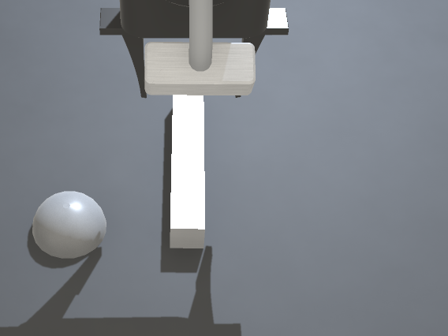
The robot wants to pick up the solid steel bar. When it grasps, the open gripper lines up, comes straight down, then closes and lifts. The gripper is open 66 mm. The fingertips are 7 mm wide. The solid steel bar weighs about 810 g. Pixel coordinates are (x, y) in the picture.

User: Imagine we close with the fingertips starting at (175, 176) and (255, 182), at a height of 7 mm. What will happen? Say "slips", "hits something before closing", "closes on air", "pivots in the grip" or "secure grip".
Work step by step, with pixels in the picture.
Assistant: Way in: a finger hits the solid steel bar at (173, 165).
Answer: hits something before closing
